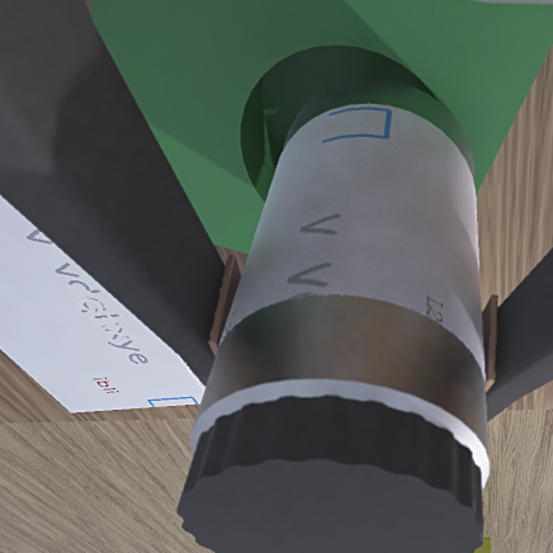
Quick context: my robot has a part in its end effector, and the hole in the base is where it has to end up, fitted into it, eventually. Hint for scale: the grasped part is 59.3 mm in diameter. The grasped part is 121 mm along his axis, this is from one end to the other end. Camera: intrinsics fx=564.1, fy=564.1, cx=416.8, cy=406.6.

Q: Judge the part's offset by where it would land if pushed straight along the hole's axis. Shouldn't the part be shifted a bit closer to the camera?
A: Yes

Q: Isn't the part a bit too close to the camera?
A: No

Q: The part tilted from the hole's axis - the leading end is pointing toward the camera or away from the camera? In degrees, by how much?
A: 0°

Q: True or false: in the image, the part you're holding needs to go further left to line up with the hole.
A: True

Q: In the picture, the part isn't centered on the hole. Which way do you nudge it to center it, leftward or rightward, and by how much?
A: Leftward, 9.8 mm
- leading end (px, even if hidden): (379, 175)
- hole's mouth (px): (349, 163)
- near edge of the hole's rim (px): (364, 48)
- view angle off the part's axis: 32°
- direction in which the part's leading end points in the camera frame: [0.03, -0.81, 0.59]

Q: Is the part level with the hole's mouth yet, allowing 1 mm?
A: yes
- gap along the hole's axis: 0.2 mm
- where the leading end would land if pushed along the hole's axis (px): (379, 174)
